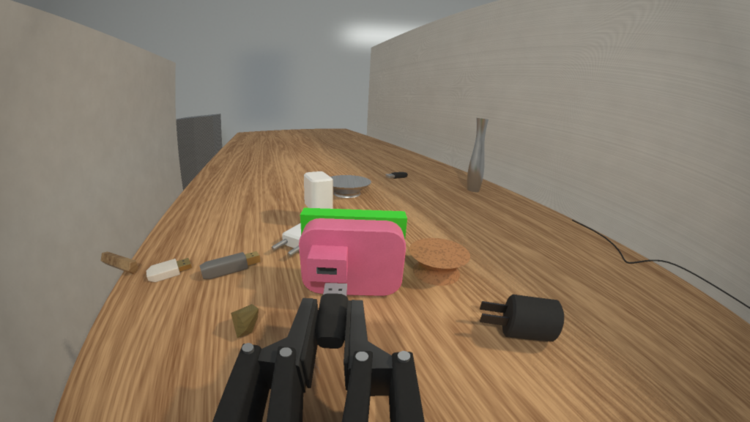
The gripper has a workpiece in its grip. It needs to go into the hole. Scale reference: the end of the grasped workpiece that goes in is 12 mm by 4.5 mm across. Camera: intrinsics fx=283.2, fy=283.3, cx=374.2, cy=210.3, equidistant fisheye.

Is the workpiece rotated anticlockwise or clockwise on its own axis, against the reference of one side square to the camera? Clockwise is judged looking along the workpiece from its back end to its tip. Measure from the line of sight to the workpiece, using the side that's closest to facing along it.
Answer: Anticlockwise

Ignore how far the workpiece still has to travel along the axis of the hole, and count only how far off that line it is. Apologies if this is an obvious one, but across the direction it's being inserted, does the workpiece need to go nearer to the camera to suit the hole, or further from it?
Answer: further

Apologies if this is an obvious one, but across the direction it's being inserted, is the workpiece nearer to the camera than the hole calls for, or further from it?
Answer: nearer
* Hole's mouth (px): (326, 271)
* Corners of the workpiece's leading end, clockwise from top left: (325, 282), (347, 283), (347, 289), (325, 289)
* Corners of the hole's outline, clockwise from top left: (316, 267), (336, 268), (337, 274), (316, 273)
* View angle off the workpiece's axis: 38 degrees
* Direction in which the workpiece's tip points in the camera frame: [-0.04, -0.38, 0.92]
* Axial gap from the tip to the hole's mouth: 16.6 mm
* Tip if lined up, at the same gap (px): (323, 287)
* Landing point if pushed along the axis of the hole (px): (338, 269)
